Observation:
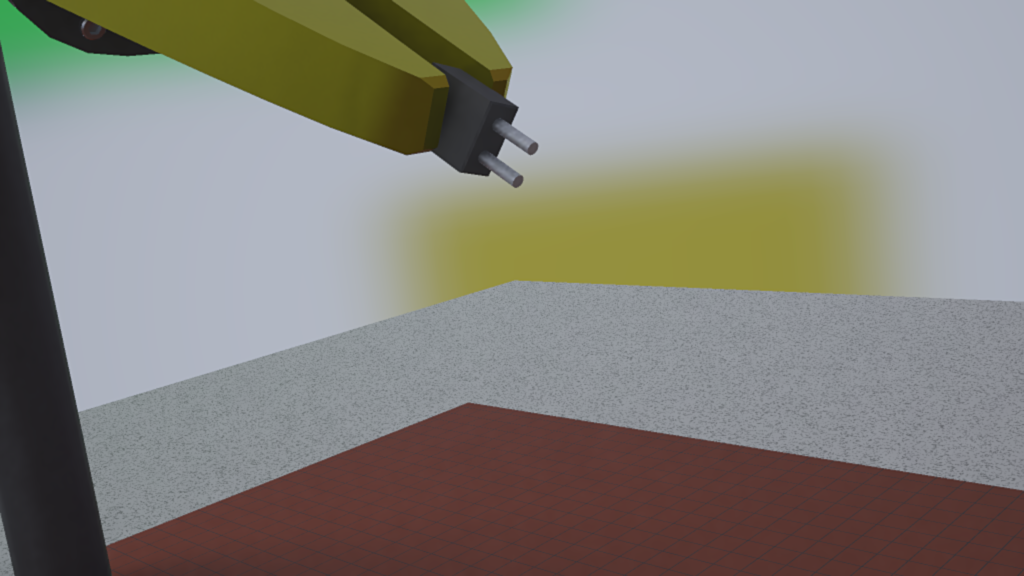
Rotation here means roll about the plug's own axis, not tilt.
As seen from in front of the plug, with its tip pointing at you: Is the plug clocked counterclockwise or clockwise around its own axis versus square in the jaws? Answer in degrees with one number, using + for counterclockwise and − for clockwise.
-16
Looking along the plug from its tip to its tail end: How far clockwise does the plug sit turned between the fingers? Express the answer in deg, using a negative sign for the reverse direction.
+16
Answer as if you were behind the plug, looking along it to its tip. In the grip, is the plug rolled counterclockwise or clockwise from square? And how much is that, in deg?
Counterclockwise, 16 deg
